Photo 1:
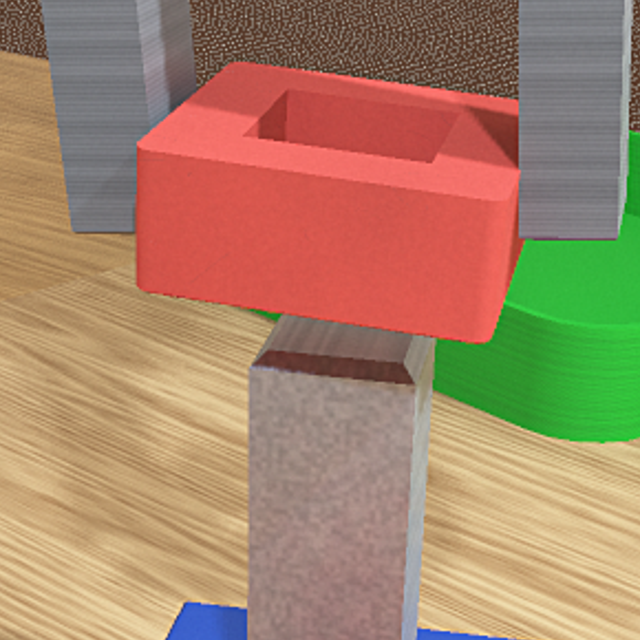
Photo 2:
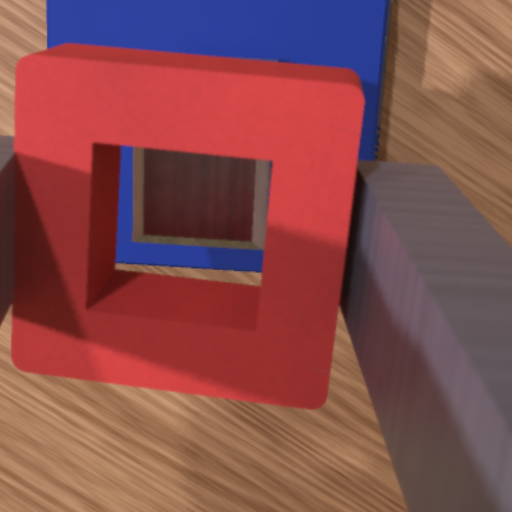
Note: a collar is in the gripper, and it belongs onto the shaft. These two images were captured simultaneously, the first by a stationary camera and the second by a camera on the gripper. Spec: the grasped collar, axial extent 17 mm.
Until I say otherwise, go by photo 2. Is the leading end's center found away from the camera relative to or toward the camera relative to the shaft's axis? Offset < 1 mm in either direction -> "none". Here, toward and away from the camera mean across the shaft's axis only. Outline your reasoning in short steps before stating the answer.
Photo 2: leading end at (195, 204), shaft at (198, 185)
Photo 1: leading end at (345, 257), shaft at (346, 332)
Let g be the gap along the axis, d the offset away from photo 2's camera, and s the offset to the right in photo 2
s ≈ 0.4 mm
In photo 2 it looks 2.7 mm out along the axis: 0.29 g + 0.96 d = 2.7
In photo 1 it looks 9.4 mm out along the axis: 0.94 g + 0.32 d + 0.15 s = 9.4
Solving: g = 10.0 mm, d = -0.2 mm
Final answer: none

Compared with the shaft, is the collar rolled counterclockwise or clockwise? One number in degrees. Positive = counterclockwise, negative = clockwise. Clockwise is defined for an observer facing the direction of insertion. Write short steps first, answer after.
Across its leading end, its midline runs from (51, 188) to (343, 220)
Matched to the shaft, that would run from (51, 194) to (344, 215)
So it's rolled about 2° clockwise
Final answer: -2

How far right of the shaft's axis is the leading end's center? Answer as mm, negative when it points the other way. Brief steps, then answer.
Leading end at (195, 204), shaft at (198, 185)
Gap along the axis ≈ 10.1 mm
Pushed straight on, it lands at (201, 185)
Its miss has a component of 2.6 px right
Scale that way ≈ 6.48 px/mm
Offset = 2.6 / 6.48 = 0.4 mm
Final answer: +0.4

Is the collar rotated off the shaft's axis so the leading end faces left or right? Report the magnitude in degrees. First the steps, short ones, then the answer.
Leading end at (195, 204)
10 mm back along its center line: (184, 223)
If it were straight, that would be at (187, 226)
The difference has a component of 4.2 px left
At about 7.49 px/mm, that's 4.2 / 7.49 = 0.6 mm
Its rear end leans asin(0.6 / 10) = 3° that way, so its leading end points right
Final answer: 3° right

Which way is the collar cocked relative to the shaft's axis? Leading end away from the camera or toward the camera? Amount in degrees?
1° away

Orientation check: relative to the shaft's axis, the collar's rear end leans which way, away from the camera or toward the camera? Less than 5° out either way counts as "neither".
neither
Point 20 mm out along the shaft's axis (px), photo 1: (352, 180)
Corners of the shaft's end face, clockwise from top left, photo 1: (294, 304), (420, 316), (403, 363), (267, 349)
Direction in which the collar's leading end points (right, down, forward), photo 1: [-0.09, 0.85, 0.52]
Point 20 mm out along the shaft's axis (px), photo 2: (184, 226)
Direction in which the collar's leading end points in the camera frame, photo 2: [0.14, -0.28, 0.95]
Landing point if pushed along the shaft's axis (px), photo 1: (343, 332)
